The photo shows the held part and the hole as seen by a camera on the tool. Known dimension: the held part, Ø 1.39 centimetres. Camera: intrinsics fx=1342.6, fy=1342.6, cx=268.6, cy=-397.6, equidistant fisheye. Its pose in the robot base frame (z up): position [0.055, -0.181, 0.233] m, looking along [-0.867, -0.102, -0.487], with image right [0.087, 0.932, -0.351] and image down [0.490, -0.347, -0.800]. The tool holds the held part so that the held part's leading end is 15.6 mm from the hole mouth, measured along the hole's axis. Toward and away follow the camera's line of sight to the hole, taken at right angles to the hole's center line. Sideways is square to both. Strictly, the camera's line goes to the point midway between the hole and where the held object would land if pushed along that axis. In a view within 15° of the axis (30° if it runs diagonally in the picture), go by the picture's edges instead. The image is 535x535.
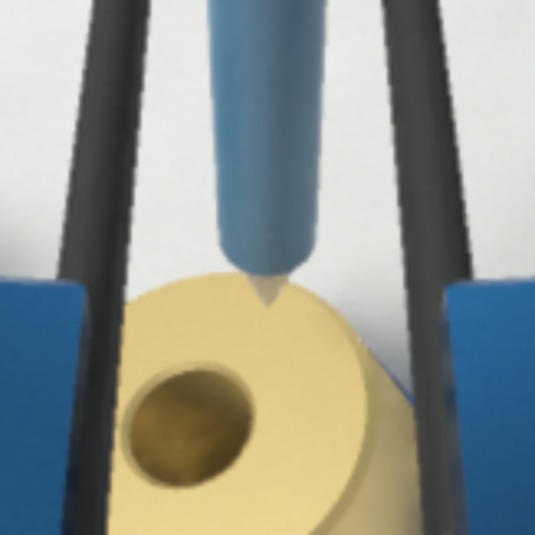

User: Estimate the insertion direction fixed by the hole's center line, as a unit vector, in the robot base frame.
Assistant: [0.00, 0.00, -1.00]

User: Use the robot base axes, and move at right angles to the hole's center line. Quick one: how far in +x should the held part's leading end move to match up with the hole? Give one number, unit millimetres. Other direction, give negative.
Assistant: +10

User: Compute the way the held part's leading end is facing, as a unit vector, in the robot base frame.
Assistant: [-0.01, -0.35, -0.94]

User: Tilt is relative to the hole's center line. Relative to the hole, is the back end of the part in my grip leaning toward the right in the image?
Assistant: Yes

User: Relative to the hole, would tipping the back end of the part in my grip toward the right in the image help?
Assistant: No

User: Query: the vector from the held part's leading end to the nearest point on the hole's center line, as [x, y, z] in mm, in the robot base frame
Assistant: [9.9, -20.5, 0.0]

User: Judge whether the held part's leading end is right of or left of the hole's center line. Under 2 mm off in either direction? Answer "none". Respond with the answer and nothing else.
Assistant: right

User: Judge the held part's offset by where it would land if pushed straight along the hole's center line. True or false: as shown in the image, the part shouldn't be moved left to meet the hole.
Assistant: False

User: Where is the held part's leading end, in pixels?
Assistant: (267, 302)

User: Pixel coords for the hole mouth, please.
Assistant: (186, 424)

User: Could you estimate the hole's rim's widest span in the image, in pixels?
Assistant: 130 px

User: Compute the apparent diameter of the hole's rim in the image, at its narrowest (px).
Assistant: 108 px

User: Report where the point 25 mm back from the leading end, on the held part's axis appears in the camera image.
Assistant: (267, 213)

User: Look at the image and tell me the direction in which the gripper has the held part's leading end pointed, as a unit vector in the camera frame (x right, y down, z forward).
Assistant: [0.00, 0.87, 0.50]

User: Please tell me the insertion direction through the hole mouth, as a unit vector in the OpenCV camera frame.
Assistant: [0.35, 0.80, 0.49]

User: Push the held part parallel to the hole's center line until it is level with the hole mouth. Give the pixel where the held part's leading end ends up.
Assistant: (301, 344)

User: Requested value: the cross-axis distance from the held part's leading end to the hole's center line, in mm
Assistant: 23 mm
